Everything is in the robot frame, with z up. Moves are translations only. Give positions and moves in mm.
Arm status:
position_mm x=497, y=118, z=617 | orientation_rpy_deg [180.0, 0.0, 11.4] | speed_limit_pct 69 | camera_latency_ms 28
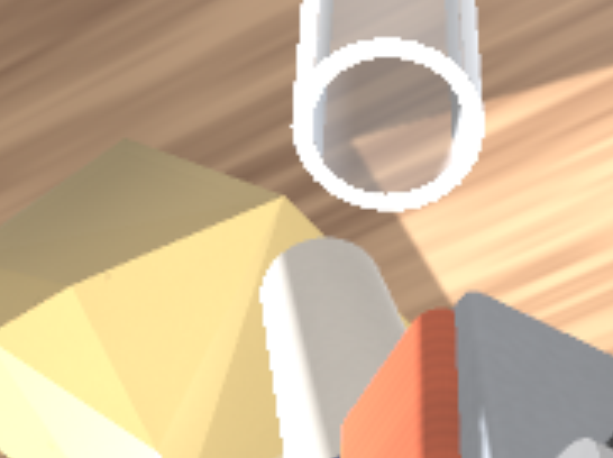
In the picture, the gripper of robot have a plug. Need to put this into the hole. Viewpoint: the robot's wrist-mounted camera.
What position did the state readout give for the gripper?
x=497, y=118, z=617

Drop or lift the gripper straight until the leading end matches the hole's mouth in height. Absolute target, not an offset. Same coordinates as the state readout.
x=497, y=118, z=607
